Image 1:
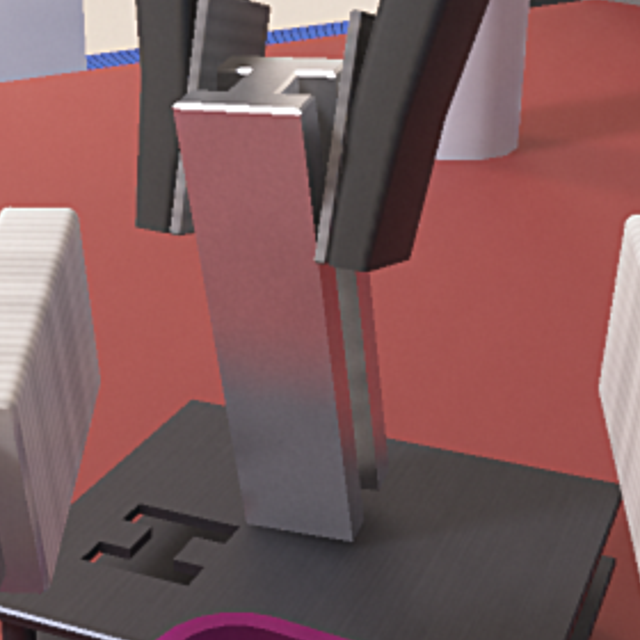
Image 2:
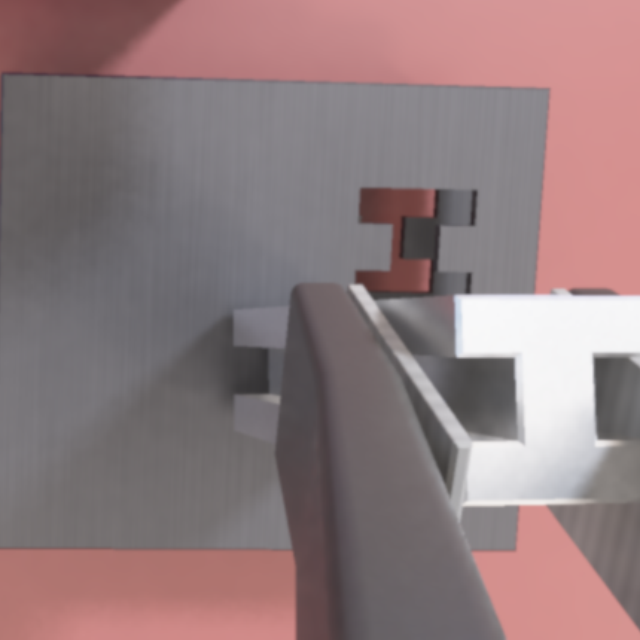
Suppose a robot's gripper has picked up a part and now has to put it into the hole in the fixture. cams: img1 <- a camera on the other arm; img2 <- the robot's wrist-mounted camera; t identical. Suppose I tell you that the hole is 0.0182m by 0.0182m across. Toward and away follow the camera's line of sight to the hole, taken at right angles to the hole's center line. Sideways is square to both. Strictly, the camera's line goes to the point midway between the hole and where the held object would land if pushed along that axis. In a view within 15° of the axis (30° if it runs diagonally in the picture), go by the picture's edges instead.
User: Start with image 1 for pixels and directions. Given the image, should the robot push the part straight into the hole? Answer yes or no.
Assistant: No. Tilt the part's tail end 8 degrees right and 9 degrees away from the camera, pivoting on its tip. Move the part 24.9 mm left and 8.9 mm toward the camera. Then slide it straight in.

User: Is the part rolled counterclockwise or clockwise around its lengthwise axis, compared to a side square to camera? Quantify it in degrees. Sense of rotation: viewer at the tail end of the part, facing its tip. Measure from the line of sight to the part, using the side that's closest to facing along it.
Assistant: Clockwise, 26 degrees

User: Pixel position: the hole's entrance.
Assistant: (162,542)

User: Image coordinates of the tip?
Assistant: (319,498)

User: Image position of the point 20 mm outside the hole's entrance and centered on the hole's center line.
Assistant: (158,427)

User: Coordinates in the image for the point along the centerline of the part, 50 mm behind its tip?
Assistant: (281,224)

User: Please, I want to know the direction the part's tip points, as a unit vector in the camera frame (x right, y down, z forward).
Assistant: [0.10, 0.84, 0.53]

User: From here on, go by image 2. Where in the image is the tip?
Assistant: (291,369)

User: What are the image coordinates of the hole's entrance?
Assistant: (415,248)

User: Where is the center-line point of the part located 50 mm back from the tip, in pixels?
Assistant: (444,386)

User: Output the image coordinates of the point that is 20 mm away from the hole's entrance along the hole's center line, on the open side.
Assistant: (471,265)

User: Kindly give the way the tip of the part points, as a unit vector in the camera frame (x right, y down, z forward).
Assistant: [-0.12, 0.08, 0.99]

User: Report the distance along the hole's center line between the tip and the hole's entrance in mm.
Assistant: 2.3 mm

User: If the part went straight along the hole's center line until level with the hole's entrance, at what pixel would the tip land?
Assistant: (287,366)

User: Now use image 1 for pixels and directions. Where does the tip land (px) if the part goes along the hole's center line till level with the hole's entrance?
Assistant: (319,511)

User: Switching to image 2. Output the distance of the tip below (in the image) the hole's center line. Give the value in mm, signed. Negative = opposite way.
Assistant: 25.1

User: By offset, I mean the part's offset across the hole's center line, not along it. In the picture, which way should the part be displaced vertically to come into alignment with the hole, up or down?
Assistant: Up
